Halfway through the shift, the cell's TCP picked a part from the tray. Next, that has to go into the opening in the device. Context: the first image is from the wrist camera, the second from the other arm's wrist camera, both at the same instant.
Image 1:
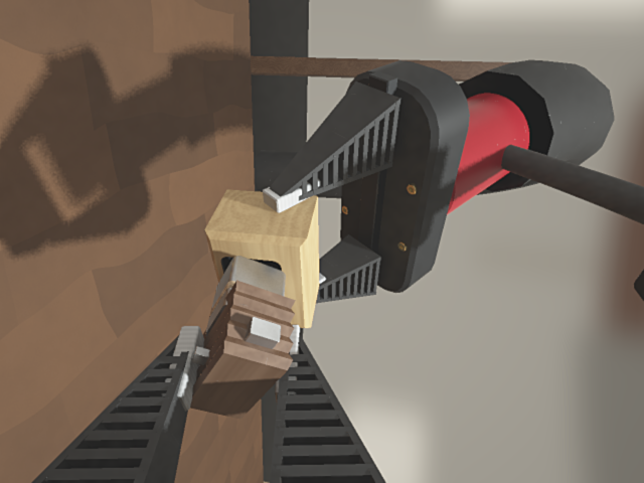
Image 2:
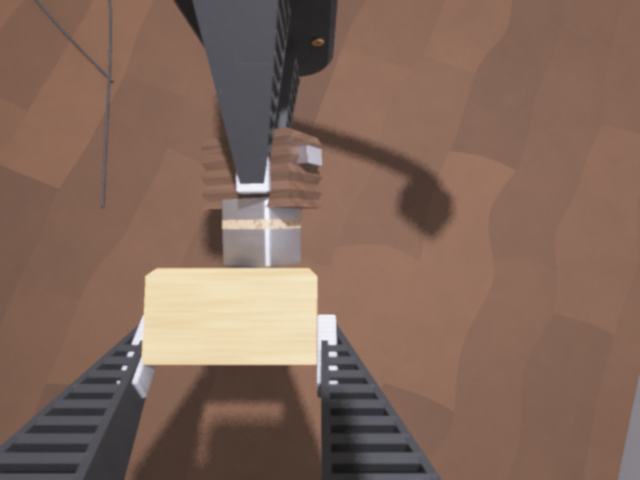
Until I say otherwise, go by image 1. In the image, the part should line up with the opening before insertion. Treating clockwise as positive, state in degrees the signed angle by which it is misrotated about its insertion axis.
+29.9°
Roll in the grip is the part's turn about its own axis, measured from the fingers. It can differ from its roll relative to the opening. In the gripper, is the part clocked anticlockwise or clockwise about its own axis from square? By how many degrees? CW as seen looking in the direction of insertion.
29.9 deg clockwise
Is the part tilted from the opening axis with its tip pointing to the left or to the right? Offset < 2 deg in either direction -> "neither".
Left
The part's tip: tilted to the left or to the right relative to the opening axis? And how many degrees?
8.1 deg left
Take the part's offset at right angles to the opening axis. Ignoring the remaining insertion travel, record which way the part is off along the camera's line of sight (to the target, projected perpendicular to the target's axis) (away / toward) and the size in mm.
Toward, 2.4 mm
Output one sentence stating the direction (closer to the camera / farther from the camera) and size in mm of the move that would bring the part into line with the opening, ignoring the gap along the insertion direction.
Move it 2.4 mm farther from the camera.
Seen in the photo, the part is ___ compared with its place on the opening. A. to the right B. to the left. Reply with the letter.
B
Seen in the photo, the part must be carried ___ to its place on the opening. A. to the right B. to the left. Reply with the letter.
A
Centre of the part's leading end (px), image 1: (251, 279)
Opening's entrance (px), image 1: (253, 280)
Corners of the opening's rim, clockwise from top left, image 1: (221, 257), (279, 262), (283, 301), (230, 296)
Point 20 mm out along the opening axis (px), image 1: (238, 322)
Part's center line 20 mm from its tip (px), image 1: (244, 323)
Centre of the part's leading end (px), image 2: (263, 264)
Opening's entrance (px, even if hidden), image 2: (255, 270)
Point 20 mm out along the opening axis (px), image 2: (256, 214)
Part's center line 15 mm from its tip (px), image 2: (262, 222)
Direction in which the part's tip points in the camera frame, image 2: [0.01, 1.00, 0.04]
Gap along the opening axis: 2.0 mm
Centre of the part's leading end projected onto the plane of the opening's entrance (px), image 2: (263, 270)
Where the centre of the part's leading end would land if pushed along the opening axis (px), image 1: (252, 275)
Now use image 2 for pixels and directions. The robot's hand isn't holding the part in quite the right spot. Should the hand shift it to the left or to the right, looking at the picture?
It should shift it to the left.
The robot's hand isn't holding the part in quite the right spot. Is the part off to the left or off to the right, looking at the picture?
It's off to the right.
